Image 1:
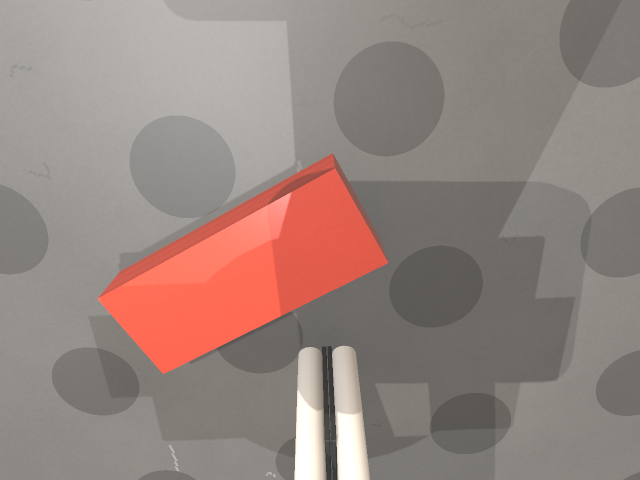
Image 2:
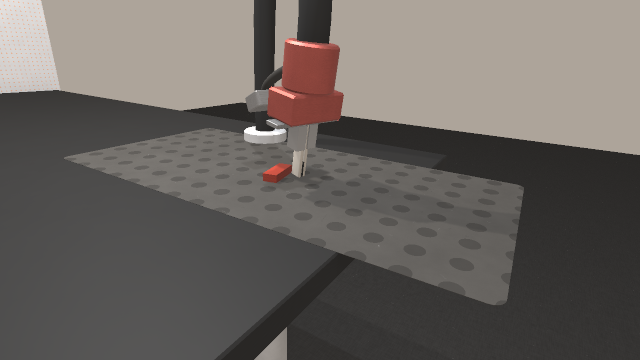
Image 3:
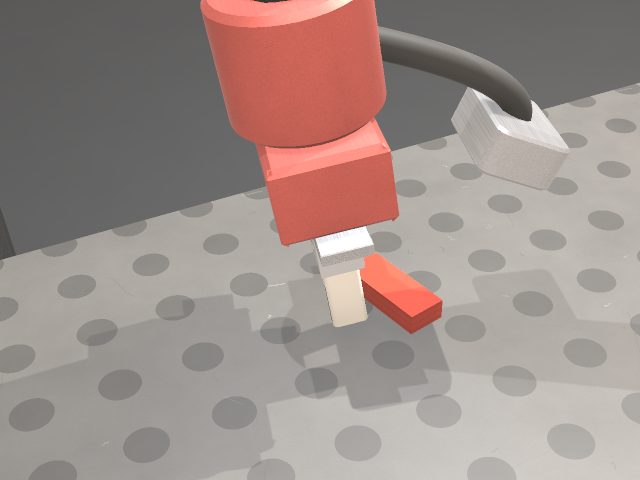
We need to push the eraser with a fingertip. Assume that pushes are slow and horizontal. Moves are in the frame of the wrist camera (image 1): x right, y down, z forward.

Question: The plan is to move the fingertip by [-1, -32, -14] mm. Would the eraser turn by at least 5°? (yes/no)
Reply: yes

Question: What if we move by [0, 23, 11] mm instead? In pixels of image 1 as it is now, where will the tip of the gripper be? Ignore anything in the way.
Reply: [326, 450]

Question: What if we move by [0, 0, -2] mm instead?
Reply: [328, 377]

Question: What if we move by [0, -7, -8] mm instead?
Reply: [328, 353]
